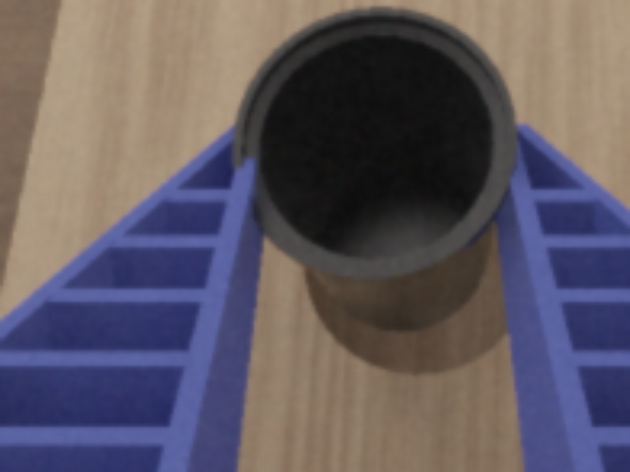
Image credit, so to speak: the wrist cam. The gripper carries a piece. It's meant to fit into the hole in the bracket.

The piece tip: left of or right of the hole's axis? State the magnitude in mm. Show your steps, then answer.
Tip at (403, 242), hole at (418, 253)
Gap along the axis ≈ 2.9 mm
Pushed straight in, it lands at (404, 249)
Its miss has a component of 12.5 px left
Scale that way ≈ 7.79 px/mm
Offset = 12.5 / 7.79 = 1.6 mm
So: 1.6 mm left

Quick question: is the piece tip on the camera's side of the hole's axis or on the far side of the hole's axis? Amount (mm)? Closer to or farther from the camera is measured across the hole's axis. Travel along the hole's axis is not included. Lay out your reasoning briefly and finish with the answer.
Tip at (403, 242), hole at (418, 253)
Gap along the axis ≈ 2.9 mm
Pushed straight in, it lands at (404, 249)
Its miss has a component of 7.7 px away from the camera
Scale that way ≈ 7.69 px/mm
Offset = 7.7 / 7.69 = 1.0 mm
So: 1.0 mm to the far side
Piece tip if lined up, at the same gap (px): (417, 246)
